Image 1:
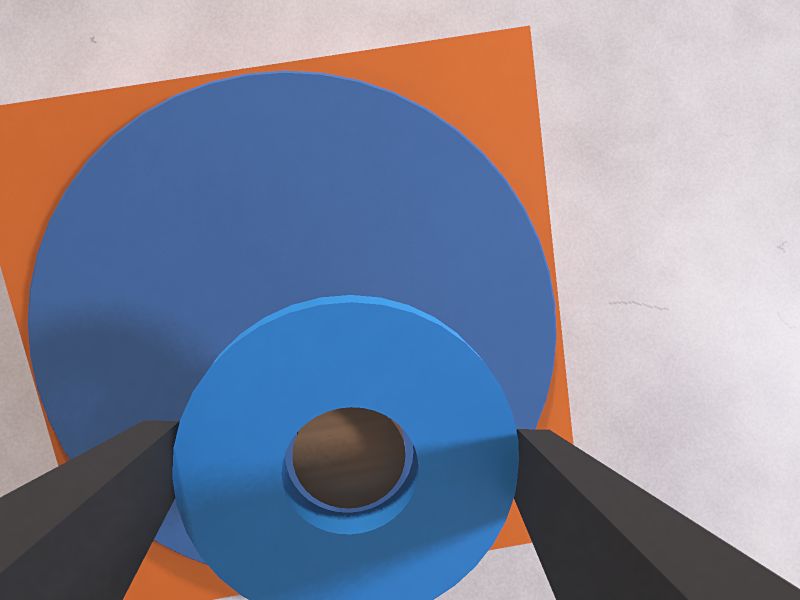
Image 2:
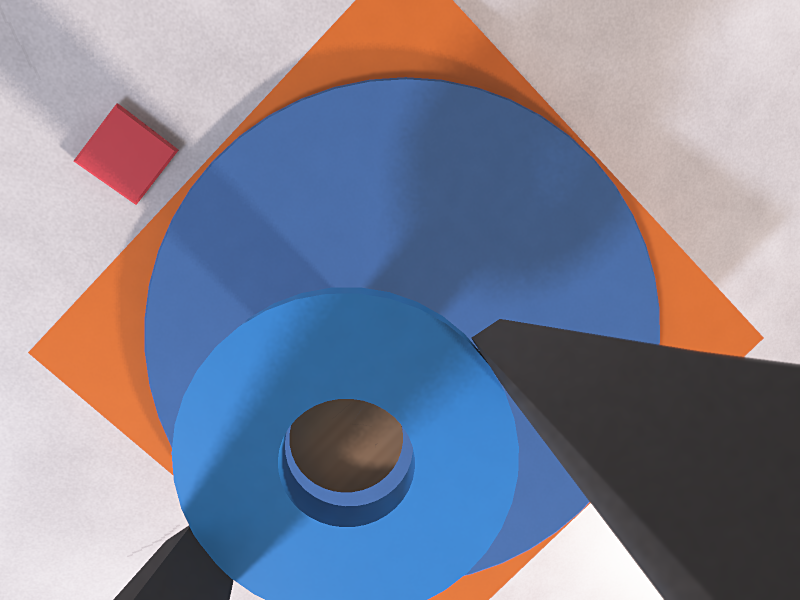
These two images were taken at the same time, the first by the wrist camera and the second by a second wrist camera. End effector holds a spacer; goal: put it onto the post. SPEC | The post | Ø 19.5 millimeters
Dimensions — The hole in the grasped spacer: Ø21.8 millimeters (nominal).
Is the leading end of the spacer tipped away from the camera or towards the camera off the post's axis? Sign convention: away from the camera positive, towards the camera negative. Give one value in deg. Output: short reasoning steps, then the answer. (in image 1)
If it were straight, the spacer would be seen about 25° from end-on
It's seen about 25° from end-on
Its rear end leans 25 - 25 = 0°
Answer: 0

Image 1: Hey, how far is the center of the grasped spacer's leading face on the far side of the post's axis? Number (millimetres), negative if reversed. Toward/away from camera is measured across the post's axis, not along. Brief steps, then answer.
Image 1: leading end at (350, 453), post at (349, 456)
Image 2: leading end at (349, 447), post at (346, 439)
Let g be the gap along the axis, d the offset away from image 1's camera, and s the offset to the right in image 1
s ≈ 0.1 mm
In image 1 it looks -0.5 mm out along the axis: 0.42 g + 0.91 d = -0.5
In image 2 it looks 1.3 mm out along the axis: 0.36 g - 0.72 d + 0.59 s = 1.3
Solving: g = 1.2 mm, d = -1.1 mm
Answer: -1.1

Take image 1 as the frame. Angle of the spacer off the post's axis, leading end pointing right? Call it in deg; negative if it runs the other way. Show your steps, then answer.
Leading end at (350, 453)
10 mm back along its center line: (351, 481)
If it were straight, that would be at (348, 481)
The difference has a component of 2.5 px right
At about 6.5 px/mm, that's 2.5 / 6.5 = 0.4 mm
Its rear end leans asin(0.4 / 10) = 2° that way, so its leading end points left
Answer: -2
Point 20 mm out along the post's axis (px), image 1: (346, 518)
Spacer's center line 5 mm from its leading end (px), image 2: (347, 459)
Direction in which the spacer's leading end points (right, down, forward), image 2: [-0.02, -0.17, 0.98]
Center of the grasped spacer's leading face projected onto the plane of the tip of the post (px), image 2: (349, 444)
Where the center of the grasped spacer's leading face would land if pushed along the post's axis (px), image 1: (350, 450)

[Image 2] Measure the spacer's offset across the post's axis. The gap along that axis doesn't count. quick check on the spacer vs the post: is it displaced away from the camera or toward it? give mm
away from the camera, 0.9 mm
